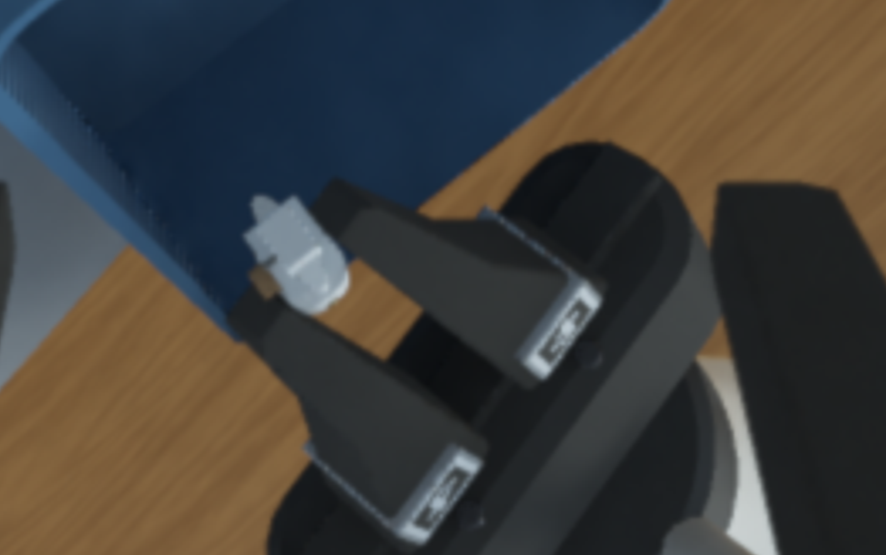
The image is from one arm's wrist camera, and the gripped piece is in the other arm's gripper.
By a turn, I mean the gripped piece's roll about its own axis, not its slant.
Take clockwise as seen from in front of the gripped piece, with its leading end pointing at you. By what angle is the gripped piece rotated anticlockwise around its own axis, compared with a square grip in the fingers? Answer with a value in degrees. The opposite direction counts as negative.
-14

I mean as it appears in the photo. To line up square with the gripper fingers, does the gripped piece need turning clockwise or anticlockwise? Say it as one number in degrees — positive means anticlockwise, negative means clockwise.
14

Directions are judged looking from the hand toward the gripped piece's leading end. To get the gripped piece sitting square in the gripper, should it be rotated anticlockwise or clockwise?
clockwise

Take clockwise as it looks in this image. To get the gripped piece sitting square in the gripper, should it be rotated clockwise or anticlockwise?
anticlockwise
